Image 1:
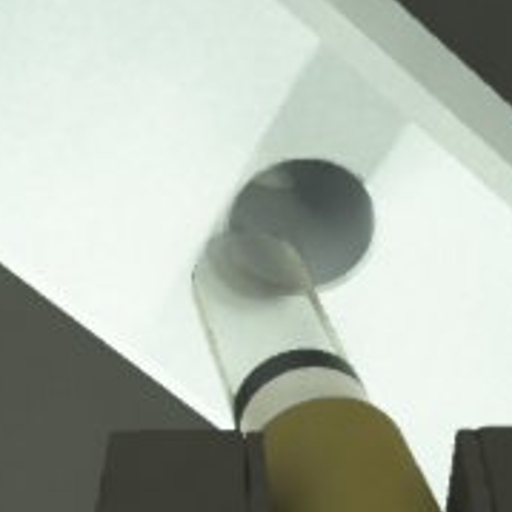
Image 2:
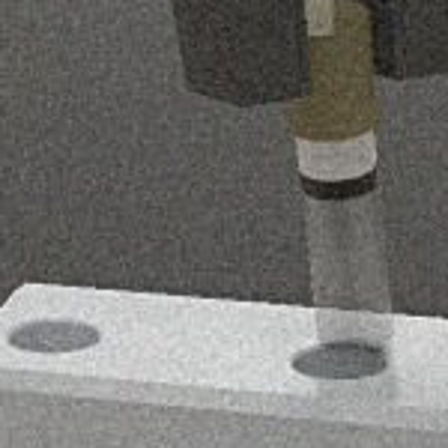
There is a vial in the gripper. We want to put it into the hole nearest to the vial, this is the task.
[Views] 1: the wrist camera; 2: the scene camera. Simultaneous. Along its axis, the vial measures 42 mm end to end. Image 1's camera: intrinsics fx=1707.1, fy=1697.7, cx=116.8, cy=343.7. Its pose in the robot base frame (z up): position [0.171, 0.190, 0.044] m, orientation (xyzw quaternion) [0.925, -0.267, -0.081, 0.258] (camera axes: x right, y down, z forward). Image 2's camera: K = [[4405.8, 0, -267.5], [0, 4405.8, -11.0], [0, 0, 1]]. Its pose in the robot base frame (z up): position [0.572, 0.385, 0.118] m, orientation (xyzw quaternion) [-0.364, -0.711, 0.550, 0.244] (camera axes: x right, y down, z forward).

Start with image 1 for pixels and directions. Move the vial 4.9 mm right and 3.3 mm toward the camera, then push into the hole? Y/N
No. Swing the vial's back end 7.5 degrees left and 2.5 degrees away from the camera, pivoting on its leading end. Then make that move, and guide it straight in.
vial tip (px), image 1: (245, 277)
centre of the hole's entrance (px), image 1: (302, 227)
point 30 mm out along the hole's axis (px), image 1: (341, 451)
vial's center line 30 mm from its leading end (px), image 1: (330, 482)
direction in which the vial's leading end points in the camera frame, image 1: [-0.11, -0.46, 0.88]
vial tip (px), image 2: (356, 338)
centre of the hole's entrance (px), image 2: (339, 361)
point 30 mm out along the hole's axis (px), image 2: (335, 120)
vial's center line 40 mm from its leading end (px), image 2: (323, 32)
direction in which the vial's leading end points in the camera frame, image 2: [0.15, 0.92, 0.37]
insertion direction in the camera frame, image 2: [0.05, 0.96, 0.28]
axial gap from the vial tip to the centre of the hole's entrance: 0.7 mm
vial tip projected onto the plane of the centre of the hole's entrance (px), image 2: (356, 344)
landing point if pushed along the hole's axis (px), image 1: (244, 273)
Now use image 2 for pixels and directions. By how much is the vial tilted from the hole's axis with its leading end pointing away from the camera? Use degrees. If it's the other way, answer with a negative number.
6.5
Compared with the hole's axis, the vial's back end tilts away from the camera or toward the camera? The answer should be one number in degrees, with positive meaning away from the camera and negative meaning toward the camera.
-6.5
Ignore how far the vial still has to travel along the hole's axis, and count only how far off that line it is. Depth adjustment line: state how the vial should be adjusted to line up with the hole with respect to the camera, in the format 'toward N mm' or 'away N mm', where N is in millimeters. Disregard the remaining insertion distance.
toward 5.6 mm
